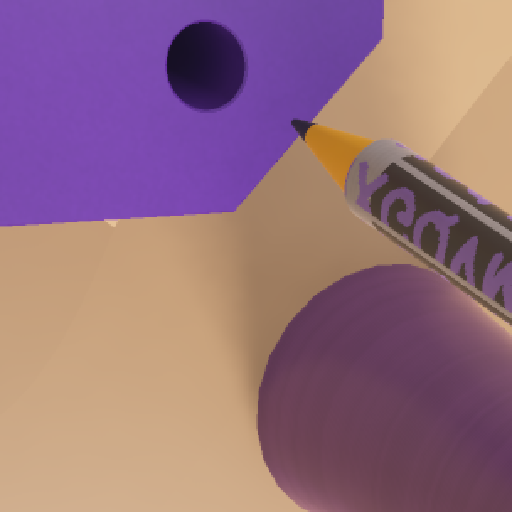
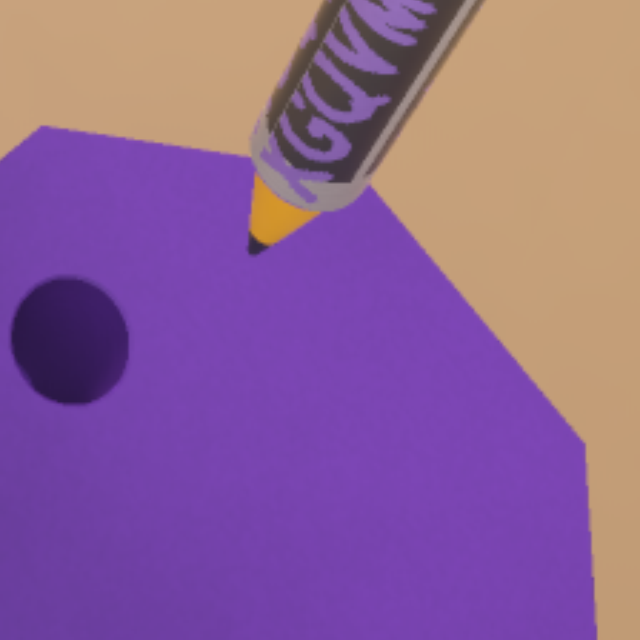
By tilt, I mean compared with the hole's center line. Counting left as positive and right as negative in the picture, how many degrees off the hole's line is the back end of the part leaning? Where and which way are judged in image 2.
7°

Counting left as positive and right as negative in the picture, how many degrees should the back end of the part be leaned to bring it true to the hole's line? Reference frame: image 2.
-7°

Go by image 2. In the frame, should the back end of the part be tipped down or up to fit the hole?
down

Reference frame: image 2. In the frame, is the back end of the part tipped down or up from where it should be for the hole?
up

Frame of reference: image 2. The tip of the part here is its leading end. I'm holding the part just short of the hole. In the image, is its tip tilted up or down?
Down

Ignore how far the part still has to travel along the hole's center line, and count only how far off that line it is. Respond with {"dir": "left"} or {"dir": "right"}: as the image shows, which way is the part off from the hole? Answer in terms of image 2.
{"dir": "right"}

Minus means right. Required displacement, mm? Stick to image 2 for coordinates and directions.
3.5 mm
